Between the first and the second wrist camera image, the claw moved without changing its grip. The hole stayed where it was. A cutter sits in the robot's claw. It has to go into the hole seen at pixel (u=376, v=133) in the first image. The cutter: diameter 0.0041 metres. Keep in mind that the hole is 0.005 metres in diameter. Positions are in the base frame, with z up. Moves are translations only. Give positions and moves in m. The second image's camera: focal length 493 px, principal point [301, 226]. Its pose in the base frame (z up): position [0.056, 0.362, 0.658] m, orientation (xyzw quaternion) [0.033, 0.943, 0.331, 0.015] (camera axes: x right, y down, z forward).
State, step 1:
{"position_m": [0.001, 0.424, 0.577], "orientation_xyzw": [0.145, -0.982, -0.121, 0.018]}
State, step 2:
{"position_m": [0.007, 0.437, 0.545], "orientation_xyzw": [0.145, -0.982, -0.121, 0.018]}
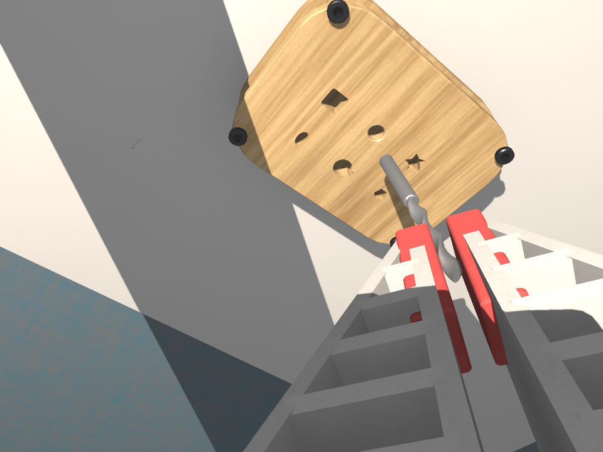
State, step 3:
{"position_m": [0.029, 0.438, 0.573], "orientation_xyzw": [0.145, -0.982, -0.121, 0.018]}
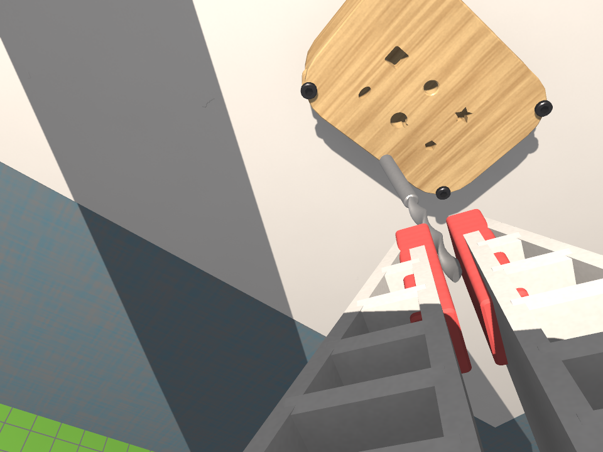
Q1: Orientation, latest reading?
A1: [0.145, -0.982, -0.121, 0.018]
